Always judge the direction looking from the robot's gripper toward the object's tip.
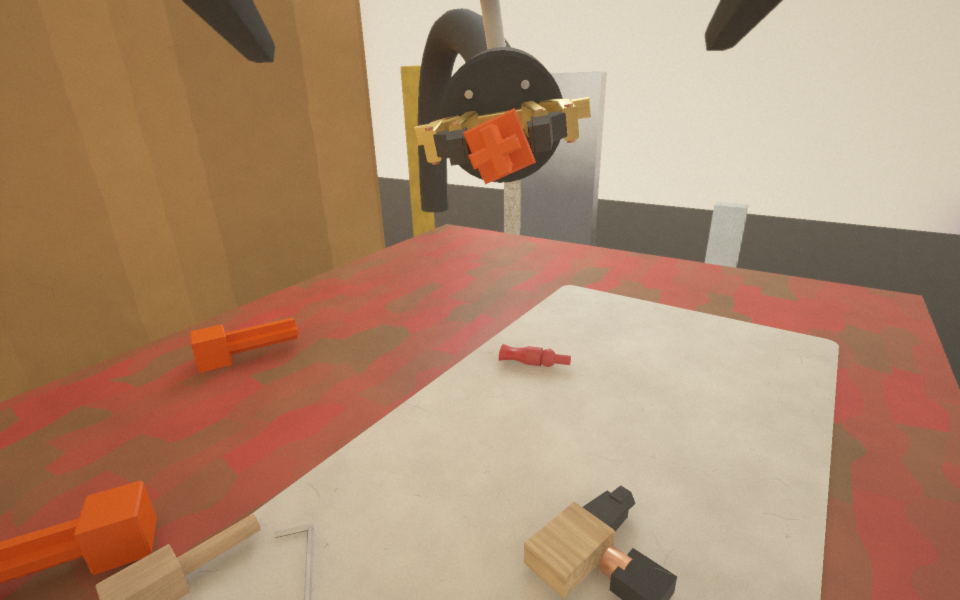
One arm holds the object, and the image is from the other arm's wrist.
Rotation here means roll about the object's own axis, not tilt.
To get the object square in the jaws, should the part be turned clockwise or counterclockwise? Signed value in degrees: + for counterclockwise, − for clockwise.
+15
